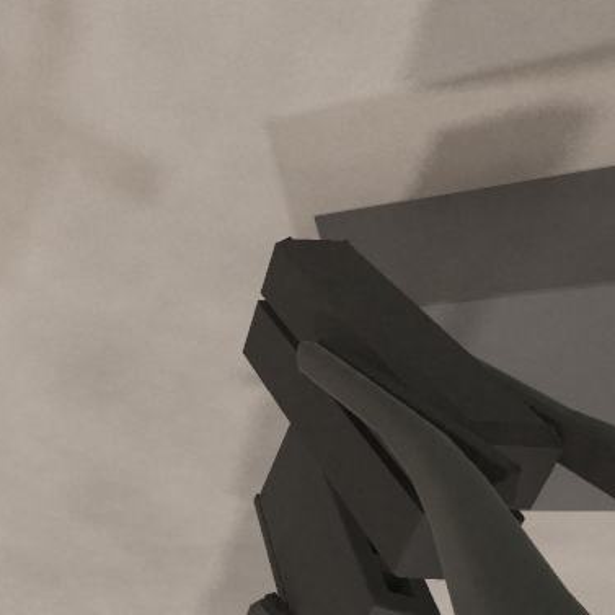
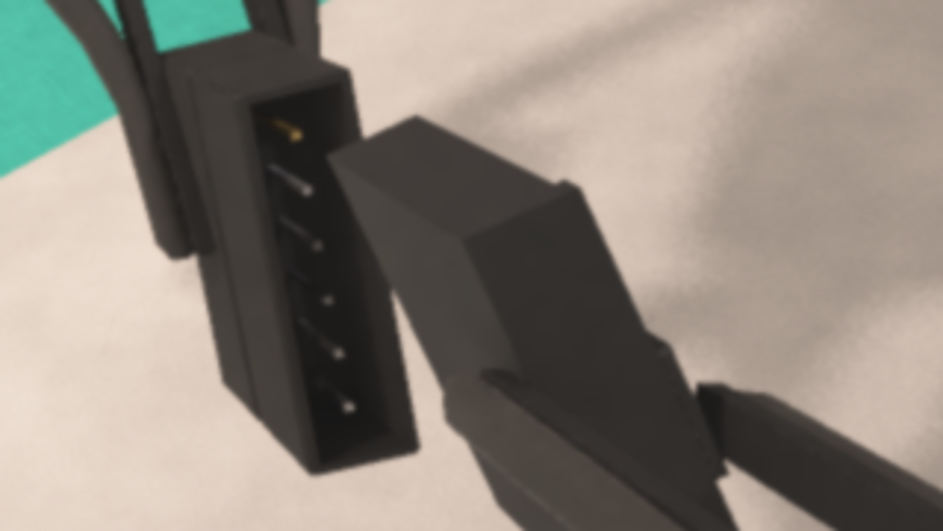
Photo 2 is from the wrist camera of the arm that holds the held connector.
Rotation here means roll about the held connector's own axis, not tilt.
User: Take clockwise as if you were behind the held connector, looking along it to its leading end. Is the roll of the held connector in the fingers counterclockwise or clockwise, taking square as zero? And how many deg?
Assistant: 31° counterclockwise
